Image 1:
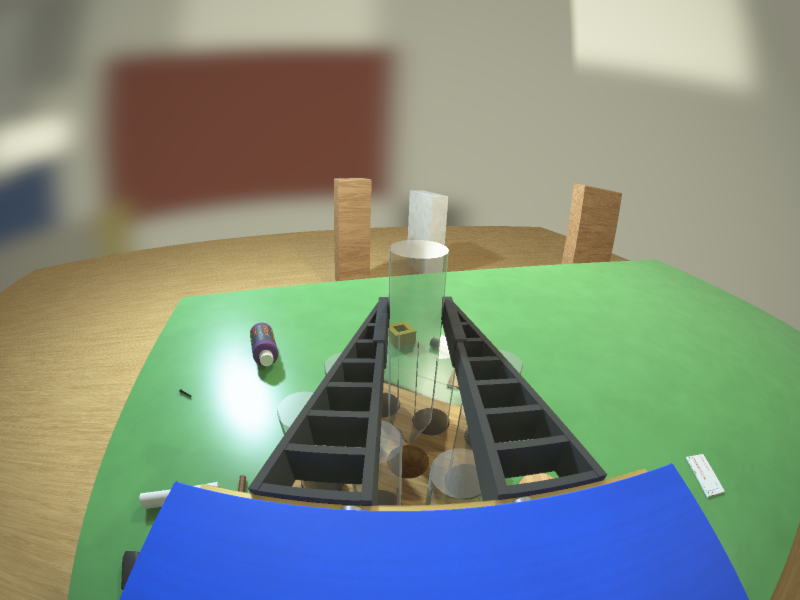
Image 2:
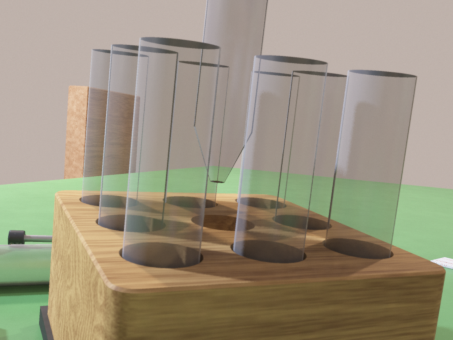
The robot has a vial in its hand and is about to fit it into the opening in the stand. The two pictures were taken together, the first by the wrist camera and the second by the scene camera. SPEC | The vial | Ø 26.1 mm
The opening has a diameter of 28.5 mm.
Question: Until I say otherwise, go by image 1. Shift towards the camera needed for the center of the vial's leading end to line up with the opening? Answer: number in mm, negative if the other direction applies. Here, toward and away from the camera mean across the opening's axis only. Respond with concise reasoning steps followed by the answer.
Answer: Image 1: tip at x=408, y=439, opening at x=408, y=461
Image 2: tip at x=217, y=181, opening at x=223, y=222
Let g be the gap along the axis, d the offset away from image 1's camera, and s the offset to the right in image 1
s ≈ -0.3 mm
In image 1 it looks 14.6 mm out along the axis: 0.57 g + 0.82 d = 14.6
In image 2 it looks 17.6 mm out along the axis: 0.97 g + 0.15 d + 0.17 s = 17.6
Solving: g = 17.3 mm, d = 5.8 mm
So: +5.8
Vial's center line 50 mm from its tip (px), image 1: x=412, y=383
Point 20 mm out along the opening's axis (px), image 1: x=408, y=443
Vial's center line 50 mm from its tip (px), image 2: x=229, y=68
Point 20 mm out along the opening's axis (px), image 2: x=227, y=177
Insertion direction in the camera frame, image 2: [-0.10, 0.99, 0.13]
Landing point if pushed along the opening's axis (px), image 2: x=213, y=219
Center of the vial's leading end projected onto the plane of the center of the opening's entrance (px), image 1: x=407, y=454
